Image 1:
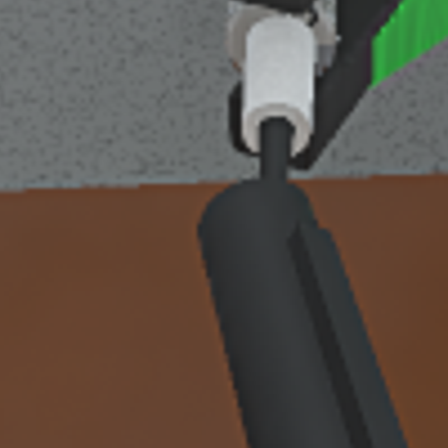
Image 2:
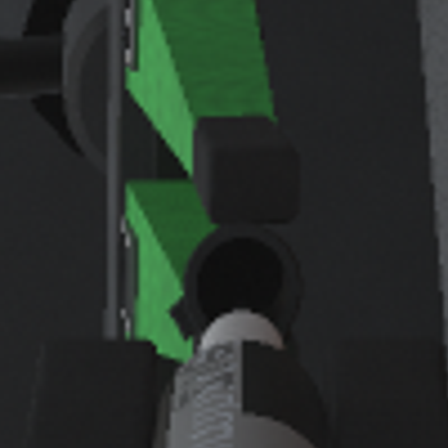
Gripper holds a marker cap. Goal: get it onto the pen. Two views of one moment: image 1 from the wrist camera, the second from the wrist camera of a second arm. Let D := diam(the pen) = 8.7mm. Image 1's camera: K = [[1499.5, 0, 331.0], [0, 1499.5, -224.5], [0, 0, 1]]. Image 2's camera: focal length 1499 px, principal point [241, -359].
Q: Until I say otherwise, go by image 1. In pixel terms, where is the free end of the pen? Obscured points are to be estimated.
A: [272, 197]
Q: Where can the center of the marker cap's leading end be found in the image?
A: [254, 221]
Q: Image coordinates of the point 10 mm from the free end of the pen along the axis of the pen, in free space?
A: [269, 264]
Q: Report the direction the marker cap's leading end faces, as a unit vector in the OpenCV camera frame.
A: [-0.24, -0.42, 0.88]
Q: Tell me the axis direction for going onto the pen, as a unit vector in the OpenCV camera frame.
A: [0.00, -0.42, 0.91]
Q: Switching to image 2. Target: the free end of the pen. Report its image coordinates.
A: [241, 316]
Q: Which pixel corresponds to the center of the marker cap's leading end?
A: [242, 286]
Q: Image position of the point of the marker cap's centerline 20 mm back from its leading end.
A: [244, 280]
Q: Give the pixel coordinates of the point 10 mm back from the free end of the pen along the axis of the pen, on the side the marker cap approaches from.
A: [241, 286]
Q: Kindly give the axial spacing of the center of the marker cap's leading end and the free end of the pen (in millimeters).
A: 3.8
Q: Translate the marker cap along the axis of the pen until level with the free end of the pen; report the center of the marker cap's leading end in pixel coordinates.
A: [242, 298]
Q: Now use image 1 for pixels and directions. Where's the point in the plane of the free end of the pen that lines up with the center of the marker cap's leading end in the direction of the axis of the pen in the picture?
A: [256, 197]
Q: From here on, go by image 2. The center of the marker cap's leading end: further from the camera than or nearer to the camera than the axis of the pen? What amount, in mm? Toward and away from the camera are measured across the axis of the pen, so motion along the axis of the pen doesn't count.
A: 1.7 mm nearer
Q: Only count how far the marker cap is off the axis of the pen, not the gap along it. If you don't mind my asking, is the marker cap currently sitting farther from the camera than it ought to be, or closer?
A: closer
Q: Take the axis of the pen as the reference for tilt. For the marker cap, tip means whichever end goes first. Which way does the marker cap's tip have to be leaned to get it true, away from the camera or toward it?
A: Away
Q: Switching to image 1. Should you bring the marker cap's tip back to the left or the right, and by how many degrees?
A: The right, 14.1°
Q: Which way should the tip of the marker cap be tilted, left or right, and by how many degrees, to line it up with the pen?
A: Right, 14.1 degrees
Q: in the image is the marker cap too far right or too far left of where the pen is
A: too far left
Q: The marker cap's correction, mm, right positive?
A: 1.7 mm
